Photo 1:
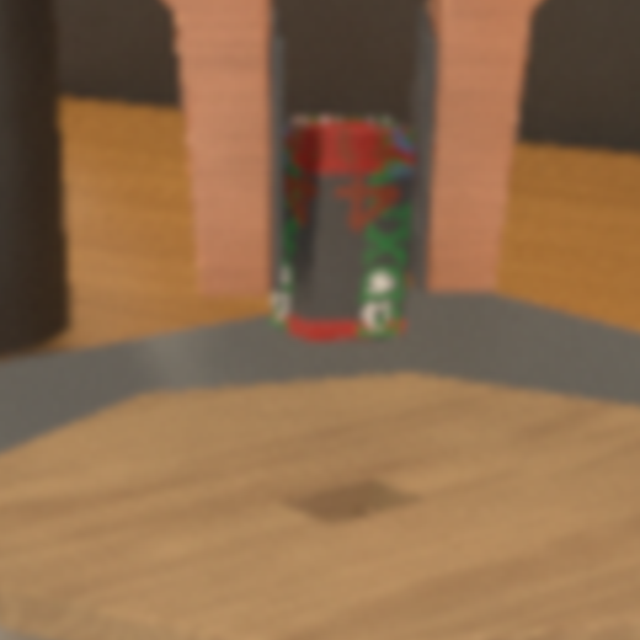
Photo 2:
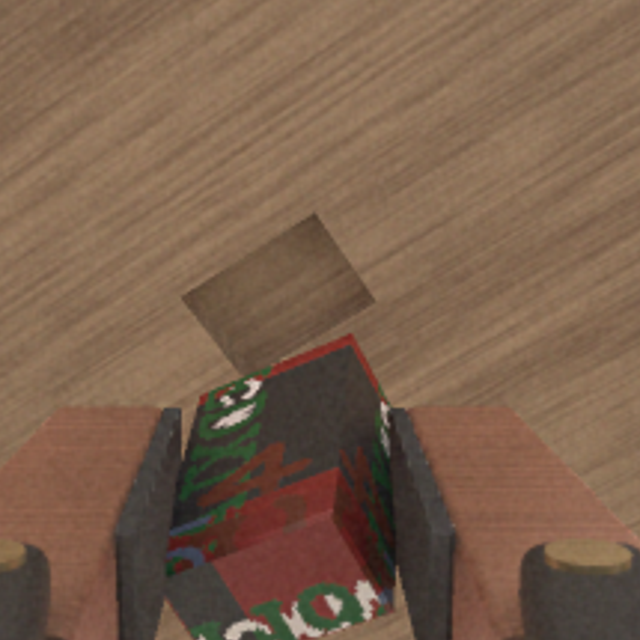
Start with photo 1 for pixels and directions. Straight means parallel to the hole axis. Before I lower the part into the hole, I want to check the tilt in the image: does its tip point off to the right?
No
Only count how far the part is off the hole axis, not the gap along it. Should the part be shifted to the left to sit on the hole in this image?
No
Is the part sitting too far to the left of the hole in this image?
Yes
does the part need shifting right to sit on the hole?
yes
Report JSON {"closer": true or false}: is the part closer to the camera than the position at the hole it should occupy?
{"closer": true}
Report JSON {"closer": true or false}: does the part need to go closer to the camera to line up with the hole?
{"closer": false}
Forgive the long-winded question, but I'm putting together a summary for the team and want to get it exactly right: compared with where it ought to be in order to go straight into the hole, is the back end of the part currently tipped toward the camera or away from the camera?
Away
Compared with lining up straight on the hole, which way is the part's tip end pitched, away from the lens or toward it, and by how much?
Toward the lens, 2°
